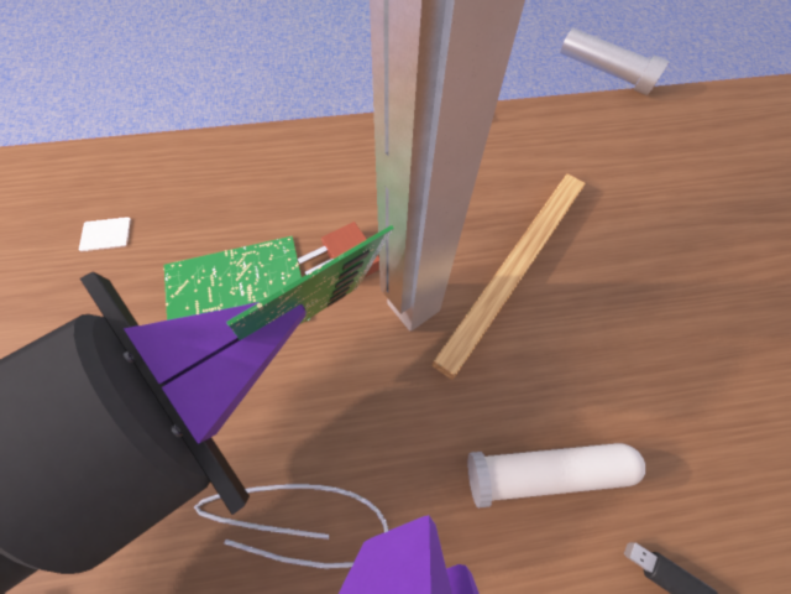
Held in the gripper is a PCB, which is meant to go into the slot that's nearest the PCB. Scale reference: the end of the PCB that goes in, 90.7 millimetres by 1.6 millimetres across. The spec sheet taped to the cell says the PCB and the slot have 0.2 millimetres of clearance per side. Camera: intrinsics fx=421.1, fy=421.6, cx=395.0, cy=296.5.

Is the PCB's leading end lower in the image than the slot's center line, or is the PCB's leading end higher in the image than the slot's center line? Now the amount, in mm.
Lower, 1.0 mm
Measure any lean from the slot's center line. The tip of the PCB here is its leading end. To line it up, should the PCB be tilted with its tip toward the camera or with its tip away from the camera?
Tilt it 3° with its tip toward the camera.
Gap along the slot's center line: 9.5 mm
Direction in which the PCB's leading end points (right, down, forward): [0.79, -0.52, 0.33]
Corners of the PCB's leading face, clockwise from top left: [390, 226], [393, 230], [358, 287], [356, 285]
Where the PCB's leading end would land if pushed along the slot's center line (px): [387, 253]
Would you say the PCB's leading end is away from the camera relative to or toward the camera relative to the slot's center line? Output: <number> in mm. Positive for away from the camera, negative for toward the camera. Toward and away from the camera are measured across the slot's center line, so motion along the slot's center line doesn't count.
+2.3
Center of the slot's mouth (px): [387, 250]
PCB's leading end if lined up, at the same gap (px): [371, 260]
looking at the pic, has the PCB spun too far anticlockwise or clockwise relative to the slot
clockwise
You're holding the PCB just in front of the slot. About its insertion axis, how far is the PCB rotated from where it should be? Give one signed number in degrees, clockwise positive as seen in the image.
+17°
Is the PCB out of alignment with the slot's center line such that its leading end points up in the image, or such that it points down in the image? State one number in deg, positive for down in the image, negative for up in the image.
+1
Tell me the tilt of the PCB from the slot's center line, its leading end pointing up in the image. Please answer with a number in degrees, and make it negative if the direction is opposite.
-1
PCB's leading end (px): [371, 263]
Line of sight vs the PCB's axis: 71°
